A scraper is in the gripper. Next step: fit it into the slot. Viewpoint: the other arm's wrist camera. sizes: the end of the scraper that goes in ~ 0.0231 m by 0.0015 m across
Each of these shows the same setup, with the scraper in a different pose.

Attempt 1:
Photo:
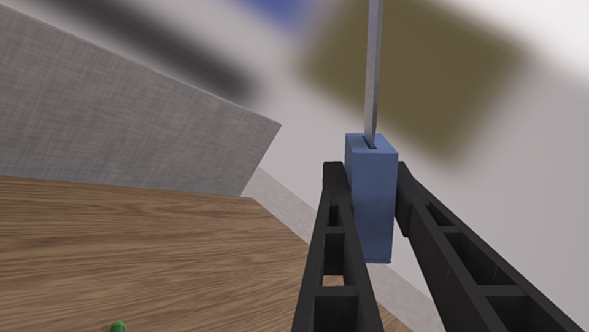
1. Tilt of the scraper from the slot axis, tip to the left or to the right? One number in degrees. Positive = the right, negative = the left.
0
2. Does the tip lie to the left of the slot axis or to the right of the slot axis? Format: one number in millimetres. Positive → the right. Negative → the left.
0
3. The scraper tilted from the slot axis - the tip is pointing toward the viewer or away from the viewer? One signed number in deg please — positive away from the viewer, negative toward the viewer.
0
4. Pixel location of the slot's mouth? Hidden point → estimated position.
[368, 142]
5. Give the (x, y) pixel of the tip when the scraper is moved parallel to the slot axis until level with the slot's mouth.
[368, 142]

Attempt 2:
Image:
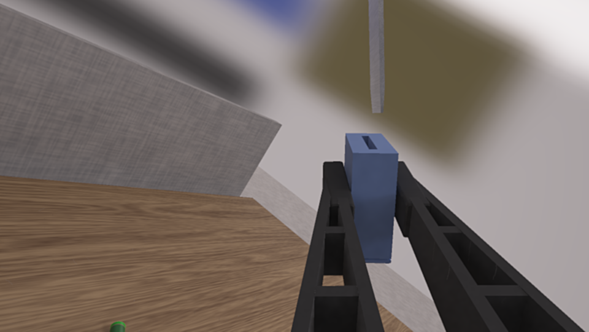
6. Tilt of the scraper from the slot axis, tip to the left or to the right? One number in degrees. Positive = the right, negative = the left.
4
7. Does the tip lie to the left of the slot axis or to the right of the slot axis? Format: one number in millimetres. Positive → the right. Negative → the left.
2
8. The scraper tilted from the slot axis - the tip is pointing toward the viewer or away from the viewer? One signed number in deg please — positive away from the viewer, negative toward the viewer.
-7
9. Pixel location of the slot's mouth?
[368, 142]
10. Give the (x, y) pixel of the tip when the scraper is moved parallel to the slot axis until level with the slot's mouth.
[375, 143]

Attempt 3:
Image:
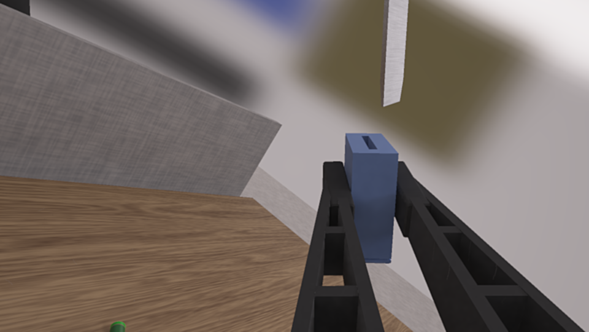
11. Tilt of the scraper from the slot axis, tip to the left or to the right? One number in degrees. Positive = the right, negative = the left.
0
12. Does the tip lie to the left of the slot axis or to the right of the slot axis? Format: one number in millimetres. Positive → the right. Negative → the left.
7
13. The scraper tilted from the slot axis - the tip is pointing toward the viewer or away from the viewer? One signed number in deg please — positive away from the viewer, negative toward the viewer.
0
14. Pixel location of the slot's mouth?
[368, 142]
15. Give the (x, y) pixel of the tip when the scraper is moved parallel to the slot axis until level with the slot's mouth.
[388, 142]

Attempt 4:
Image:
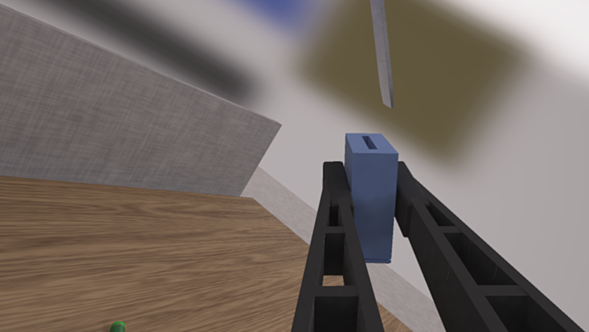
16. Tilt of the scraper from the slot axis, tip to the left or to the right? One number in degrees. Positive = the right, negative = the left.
10
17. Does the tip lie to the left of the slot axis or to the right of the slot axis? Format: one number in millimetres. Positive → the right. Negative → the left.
6
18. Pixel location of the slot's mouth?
[368, 142]
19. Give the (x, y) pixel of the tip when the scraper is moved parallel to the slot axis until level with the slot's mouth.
[386, 135]

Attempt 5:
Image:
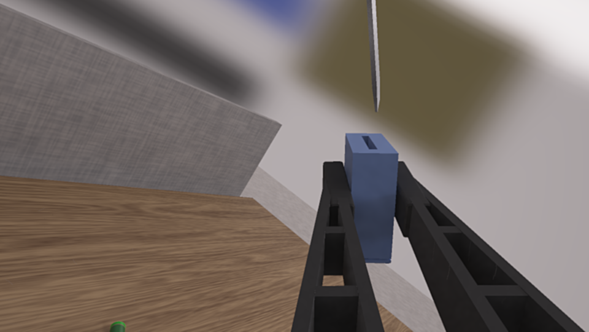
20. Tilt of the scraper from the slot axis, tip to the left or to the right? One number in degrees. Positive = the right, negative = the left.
6
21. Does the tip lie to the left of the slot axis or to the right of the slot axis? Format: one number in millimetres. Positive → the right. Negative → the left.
2
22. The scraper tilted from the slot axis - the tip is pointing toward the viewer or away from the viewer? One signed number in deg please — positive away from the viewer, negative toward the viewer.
6
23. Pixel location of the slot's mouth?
[368, 142]
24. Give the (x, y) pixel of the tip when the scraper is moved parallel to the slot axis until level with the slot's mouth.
[375, 141]

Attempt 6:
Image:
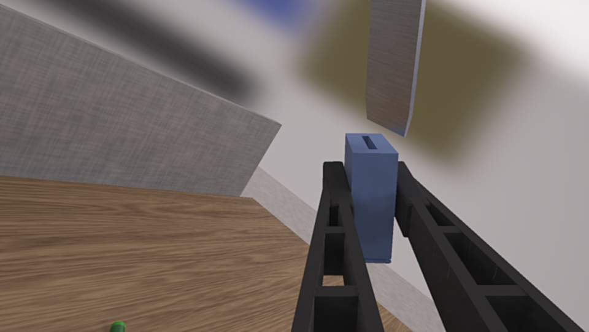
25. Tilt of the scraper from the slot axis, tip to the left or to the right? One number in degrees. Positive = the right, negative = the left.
-1
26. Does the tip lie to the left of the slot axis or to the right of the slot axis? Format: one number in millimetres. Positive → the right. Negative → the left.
5
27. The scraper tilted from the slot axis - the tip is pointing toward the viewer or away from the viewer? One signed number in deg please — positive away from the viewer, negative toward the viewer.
12
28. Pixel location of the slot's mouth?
[368, 142]
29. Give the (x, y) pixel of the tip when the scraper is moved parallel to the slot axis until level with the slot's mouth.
[384, 143]
